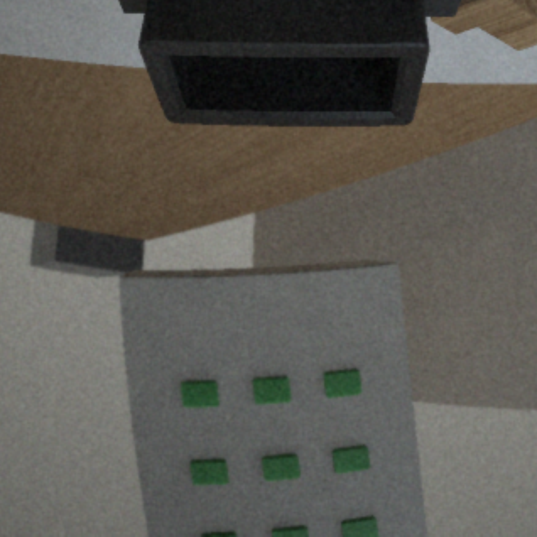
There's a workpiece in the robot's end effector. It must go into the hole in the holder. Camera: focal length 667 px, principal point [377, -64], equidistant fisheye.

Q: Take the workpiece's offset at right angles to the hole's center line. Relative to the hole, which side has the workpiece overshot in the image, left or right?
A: Left
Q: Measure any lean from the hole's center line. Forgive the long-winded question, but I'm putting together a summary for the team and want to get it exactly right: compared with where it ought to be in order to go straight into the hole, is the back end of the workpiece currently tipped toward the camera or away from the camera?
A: Away
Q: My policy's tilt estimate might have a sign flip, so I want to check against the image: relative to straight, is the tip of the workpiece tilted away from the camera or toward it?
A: The tip is tilted toward the camera.
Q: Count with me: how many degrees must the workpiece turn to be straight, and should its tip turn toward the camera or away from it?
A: 18 degrees, away from the camera.
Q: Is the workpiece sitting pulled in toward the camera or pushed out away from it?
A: Pulled in toward the camera, 3.7 mm.
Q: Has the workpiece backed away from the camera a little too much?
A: No
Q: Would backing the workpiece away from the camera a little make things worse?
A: No
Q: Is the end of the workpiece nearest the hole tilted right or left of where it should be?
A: left
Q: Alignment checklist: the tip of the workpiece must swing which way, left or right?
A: right
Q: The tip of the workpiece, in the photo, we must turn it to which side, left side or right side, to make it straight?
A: right
